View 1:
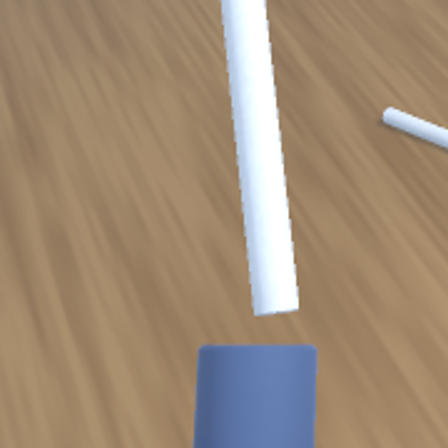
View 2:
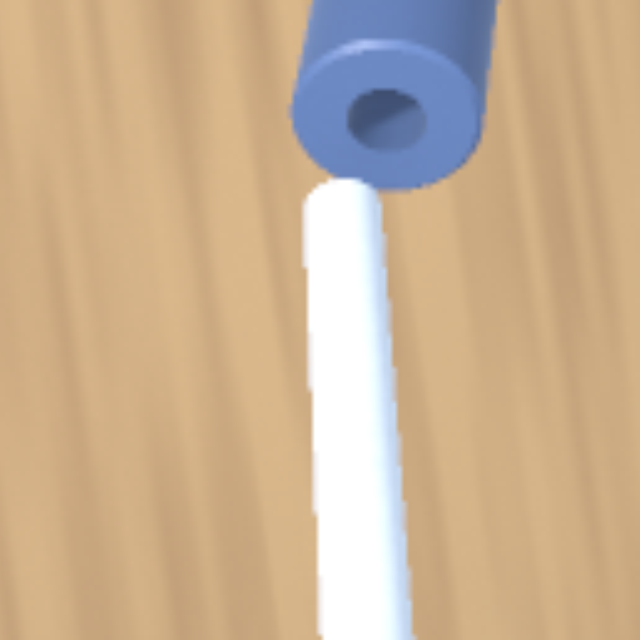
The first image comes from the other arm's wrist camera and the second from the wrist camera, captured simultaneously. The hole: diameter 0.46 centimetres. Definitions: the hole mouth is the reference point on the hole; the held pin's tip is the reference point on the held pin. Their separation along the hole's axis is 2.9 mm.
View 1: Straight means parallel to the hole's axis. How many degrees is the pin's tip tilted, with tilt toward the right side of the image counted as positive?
8°
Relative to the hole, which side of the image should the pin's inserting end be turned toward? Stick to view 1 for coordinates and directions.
Left
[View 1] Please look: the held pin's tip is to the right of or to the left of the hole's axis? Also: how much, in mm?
Right, 1.7 mm
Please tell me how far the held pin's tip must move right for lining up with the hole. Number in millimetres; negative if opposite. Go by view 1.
-1.7
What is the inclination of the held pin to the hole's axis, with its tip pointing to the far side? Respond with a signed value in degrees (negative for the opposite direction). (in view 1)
2
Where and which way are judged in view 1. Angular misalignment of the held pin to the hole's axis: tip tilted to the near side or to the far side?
Far side
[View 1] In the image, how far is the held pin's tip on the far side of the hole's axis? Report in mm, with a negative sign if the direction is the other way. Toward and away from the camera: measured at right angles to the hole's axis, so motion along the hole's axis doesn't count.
4.3
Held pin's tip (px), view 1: (276, 313)
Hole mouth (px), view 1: (258, 345)
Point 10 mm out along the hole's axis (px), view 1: (262, 235)
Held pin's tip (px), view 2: (342, 206)
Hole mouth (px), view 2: (386, 120)
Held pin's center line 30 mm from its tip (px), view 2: (365, 605)
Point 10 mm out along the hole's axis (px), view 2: (368, 236)
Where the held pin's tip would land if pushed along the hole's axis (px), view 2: (348, 173)
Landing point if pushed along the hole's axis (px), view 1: (275, 344)
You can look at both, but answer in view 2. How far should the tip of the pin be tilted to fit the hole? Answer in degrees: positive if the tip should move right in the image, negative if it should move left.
+8°
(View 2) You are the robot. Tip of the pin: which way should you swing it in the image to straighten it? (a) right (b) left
a
